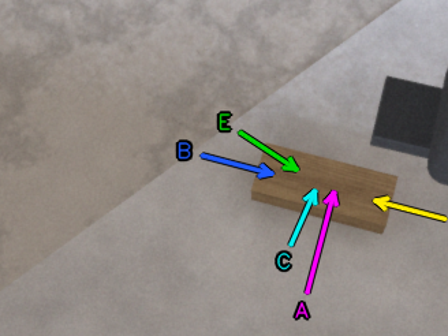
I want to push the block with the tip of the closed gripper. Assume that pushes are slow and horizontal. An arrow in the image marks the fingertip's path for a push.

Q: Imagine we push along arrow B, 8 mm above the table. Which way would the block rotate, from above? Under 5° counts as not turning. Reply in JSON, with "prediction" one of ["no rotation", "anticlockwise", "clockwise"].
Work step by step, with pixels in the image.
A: The push goes from [202, 155] to [271, 173].
In the image, it goes mostly right.
The center of mass is at [323, 188].
The push's line passes through the center of mass.
Pushing right, through the center of mass, slides it with almost no turn.
Answer: {"prediction": "no rotation"}
